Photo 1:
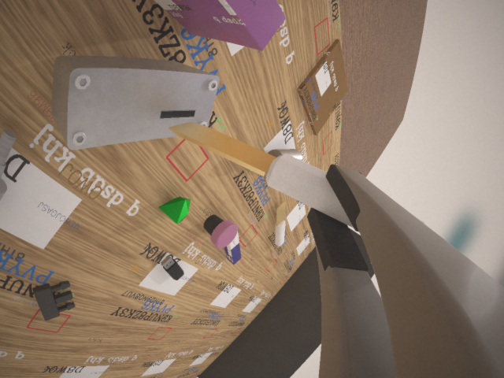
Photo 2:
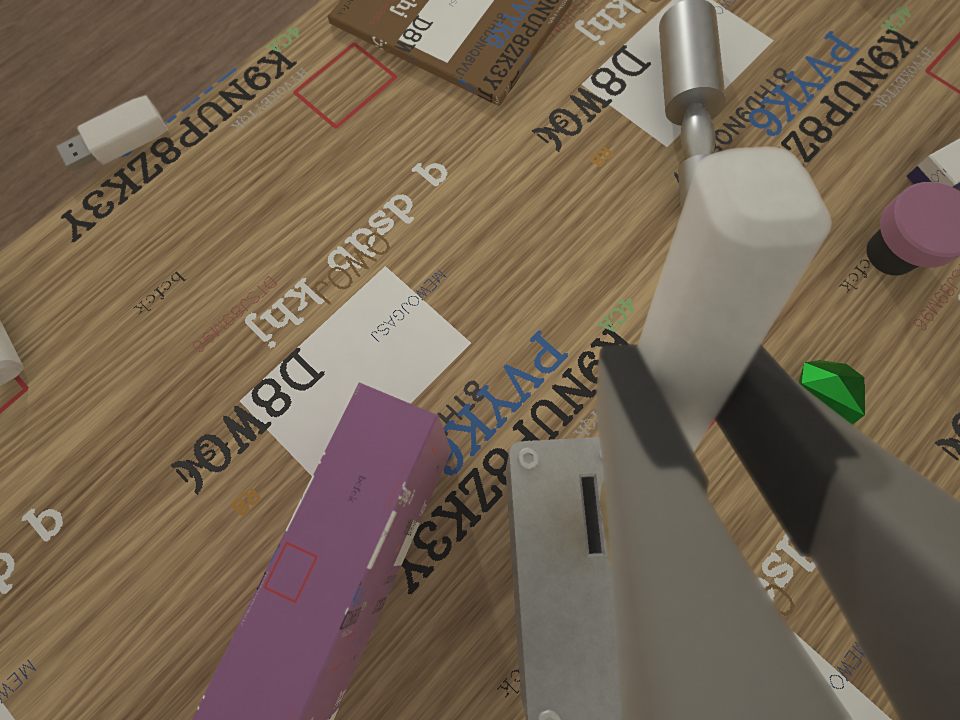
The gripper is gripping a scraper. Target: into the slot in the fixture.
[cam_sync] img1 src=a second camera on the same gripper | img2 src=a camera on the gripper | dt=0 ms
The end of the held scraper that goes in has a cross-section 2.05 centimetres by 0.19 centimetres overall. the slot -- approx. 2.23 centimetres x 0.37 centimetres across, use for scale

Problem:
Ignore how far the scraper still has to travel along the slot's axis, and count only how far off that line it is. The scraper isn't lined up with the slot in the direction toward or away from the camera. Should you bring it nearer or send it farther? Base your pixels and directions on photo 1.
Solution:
Farther

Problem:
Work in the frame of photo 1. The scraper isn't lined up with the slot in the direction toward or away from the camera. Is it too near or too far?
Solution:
Too near

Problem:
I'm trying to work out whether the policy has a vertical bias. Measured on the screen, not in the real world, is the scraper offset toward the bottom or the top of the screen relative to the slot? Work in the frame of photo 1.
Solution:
Bottom

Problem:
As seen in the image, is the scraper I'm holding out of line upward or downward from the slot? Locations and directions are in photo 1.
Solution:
downward

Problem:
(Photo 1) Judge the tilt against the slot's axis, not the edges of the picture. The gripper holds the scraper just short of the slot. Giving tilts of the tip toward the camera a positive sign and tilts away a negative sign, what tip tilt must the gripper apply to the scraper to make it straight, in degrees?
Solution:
-15.0°

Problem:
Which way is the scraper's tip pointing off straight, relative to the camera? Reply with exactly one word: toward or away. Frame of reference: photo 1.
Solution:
toward

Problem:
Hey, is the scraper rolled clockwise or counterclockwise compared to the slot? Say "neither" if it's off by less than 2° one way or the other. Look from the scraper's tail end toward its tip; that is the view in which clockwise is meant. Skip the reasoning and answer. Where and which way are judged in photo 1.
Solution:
neither
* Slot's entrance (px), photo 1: [179, 114]
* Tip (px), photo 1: [180, 125]
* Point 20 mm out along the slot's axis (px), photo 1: [201, 128]
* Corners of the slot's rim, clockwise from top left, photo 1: [161, 112], [196, 111], [194, 117], [160, 119]
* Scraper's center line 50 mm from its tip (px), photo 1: [271, 166]
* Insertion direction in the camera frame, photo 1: [-0.72, -0.50, 0.48]
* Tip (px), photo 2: [606, 533]
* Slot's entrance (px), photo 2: [591, 514]
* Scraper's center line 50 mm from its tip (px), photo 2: [641, 455]
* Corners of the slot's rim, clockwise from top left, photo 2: [581, 476], [594, 475], [602, 553], [589, 553]
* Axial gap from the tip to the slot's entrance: 10.3 mm
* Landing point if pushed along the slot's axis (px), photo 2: [599, 534]
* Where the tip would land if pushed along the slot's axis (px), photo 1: [169, 118]

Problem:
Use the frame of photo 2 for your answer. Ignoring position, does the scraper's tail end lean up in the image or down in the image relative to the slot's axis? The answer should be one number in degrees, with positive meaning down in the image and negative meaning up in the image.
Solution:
-16.5

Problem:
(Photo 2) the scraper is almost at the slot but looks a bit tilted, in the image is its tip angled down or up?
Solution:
its tip is angled down.
